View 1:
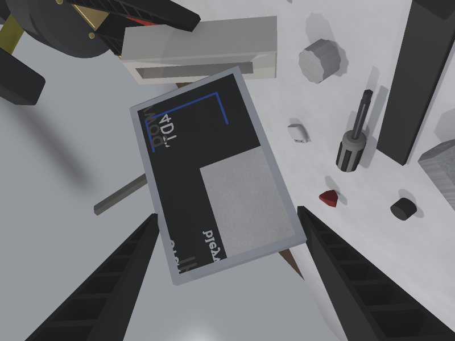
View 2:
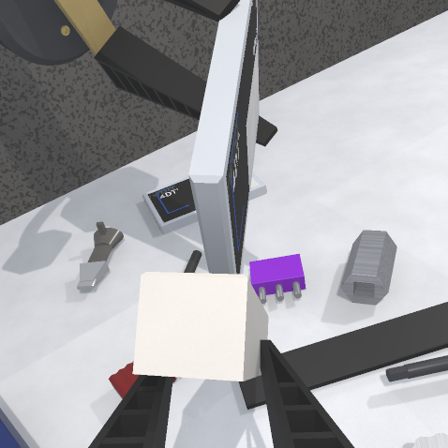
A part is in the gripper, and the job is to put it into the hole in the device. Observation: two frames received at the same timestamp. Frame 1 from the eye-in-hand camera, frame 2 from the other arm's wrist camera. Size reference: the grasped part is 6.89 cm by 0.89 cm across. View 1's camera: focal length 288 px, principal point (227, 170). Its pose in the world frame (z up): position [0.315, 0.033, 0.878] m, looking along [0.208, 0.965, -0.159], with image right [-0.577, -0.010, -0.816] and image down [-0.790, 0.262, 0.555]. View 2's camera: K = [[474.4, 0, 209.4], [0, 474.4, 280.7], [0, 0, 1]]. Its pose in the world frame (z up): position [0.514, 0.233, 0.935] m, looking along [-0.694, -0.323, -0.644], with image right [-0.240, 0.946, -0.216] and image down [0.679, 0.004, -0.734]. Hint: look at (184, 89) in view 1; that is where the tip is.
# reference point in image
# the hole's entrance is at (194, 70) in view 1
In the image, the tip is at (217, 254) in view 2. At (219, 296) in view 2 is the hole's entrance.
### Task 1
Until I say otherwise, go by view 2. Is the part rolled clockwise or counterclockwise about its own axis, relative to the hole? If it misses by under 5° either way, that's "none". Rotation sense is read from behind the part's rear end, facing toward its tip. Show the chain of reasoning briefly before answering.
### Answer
Across its tip, its midline runs from (207, 253) to (227, 254)
Matched to the hole, that would run from (207, 253) to (226, 254)
So it's rolled about 2° counterclockwise
So: none

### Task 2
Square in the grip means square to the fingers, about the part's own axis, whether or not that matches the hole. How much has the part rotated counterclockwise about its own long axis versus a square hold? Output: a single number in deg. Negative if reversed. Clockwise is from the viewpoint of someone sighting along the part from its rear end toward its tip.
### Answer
9

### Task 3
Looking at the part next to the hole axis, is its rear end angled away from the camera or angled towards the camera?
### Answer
away

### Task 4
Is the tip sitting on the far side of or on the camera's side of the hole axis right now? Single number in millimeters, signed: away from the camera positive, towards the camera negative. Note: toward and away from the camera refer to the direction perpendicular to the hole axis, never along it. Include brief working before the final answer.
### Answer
View 2: tip at (217, 254), hole at (219, 296)
View 1: tip at (184, 89), hole at (194, 70)
Let g be the gap along the axis, d the offset away from view 2's camera, and s the offset to the right in view 2
s ≈ -1.5 mm
In view 2 it looks 13.2 mm out along the axis: 0.99 g - 0.13 d = 13.2
In view 1 it looks -4.9 mm across the axis (right is positive): 0.9 d + 0.45 s = -4.9
Solving: g = 12.7 mm, d = -4.7 mm
So: -4.7

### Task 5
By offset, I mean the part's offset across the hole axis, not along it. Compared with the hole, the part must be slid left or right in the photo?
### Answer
Right

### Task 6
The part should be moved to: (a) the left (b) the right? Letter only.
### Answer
b
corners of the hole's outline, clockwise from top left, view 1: (135, 68), (252, 61), (253, 73), (142, 78)
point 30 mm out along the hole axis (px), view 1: (190, 115)
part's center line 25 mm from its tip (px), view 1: (196, 125)
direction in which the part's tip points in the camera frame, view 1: [-0.31, -0.91, 0.28]
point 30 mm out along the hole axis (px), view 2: (224, 206)
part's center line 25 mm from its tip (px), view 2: (226, 192)
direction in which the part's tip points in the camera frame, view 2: [-0.13, 0.87, -0.48]
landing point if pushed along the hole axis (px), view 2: (215, 294)
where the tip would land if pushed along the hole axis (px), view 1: (186, 70)
